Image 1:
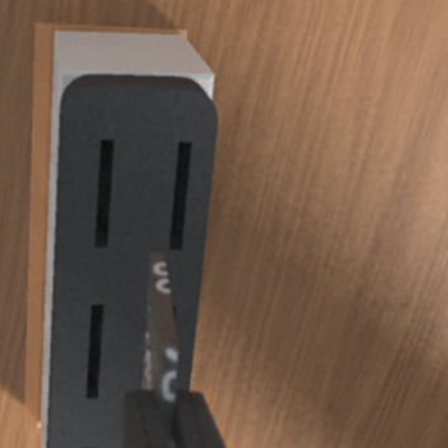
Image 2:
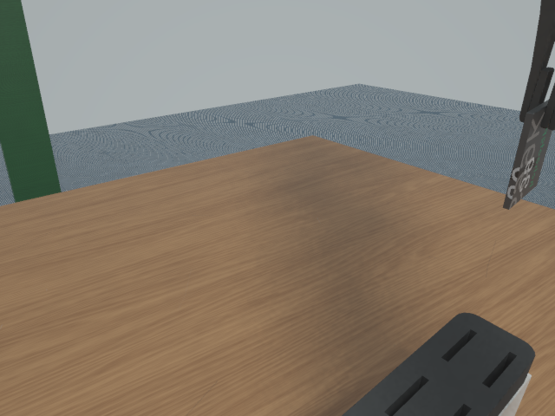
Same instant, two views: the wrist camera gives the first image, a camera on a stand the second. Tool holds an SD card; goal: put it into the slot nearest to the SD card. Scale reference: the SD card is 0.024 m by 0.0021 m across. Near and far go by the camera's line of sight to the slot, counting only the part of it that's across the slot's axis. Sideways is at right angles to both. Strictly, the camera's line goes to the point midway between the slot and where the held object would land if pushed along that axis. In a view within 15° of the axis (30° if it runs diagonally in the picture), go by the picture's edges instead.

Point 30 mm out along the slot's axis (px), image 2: (478, 286)
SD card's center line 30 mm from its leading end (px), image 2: (543, 110)
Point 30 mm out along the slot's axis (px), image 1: (112, 239)
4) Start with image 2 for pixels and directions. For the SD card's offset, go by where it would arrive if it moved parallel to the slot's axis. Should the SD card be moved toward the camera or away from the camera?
away from the camera
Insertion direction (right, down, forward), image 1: [0.00, -0.44, 0.90]
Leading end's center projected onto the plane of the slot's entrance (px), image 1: (121, 195)
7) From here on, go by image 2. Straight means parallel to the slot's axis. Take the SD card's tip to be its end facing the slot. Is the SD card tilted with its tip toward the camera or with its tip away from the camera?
It's tilted 2° with its tip away from the camera.
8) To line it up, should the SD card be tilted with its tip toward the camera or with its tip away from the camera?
Tilt it 2° with its tip toward the camera.
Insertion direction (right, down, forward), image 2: [-0.06, 0.88, 0.48]
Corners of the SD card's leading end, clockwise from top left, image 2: (502, 208), (530, 184), (536, 186), (509, 210)
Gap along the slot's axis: 70 mm
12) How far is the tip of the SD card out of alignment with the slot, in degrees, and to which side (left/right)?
3 degrees, right
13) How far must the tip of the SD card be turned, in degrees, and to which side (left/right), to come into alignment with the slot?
3 degrees, left
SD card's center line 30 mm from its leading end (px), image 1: (164, 418)
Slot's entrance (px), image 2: (459, 344)
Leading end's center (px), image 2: (520, 196)
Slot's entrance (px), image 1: (104, 194)
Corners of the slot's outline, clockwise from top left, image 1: (100, 139), (114, 139), (107, 248), (94, 247)
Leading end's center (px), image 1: (152, 320)
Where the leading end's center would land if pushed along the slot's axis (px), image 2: (468, 350)
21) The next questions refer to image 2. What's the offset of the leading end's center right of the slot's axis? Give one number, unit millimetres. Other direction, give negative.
4
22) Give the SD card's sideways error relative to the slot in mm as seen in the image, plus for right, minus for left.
+4 mm
